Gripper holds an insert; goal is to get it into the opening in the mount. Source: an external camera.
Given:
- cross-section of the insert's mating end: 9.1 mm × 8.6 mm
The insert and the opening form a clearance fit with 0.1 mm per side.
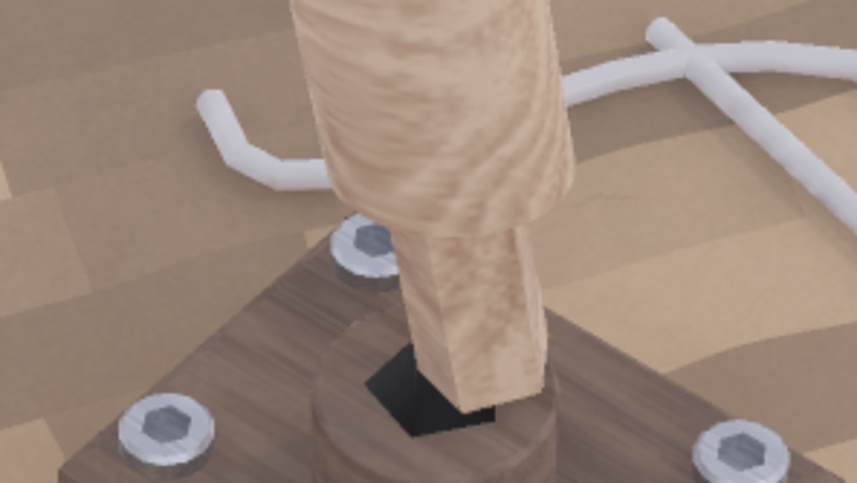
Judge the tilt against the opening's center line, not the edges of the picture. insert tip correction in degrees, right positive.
-11
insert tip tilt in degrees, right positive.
11
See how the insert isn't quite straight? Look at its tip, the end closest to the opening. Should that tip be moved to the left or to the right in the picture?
Left
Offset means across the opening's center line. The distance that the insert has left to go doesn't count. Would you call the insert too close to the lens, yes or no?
No
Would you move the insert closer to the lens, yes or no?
Yes
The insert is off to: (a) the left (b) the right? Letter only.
b
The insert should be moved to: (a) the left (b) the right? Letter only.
a
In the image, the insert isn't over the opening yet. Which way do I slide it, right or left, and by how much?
Left, 3.5 mm
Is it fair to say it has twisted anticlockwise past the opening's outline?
No
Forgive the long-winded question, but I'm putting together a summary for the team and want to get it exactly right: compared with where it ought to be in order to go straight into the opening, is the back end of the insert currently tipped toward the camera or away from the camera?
Away
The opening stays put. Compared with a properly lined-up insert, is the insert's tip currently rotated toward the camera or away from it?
The tip is rotated 8° toward the camera.
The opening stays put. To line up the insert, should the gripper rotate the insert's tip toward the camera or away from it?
Rotate the tip 8° away from the camera.
